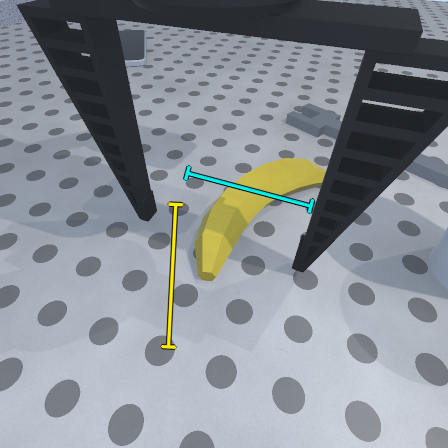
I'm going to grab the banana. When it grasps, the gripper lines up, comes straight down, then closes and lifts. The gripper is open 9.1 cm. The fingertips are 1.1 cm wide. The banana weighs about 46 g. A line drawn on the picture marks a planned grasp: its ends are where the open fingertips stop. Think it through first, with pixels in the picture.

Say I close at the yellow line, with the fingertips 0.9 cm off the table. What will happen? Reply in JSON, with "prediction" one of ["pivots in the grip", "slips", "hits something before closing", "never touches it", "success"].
Open fingertips: (175, 204) and (168, 346)
Way in: clear.
Between the pads: nothing. They close 0.7 cm to the side of it.
Answer: {"prediction": "never touches it"}
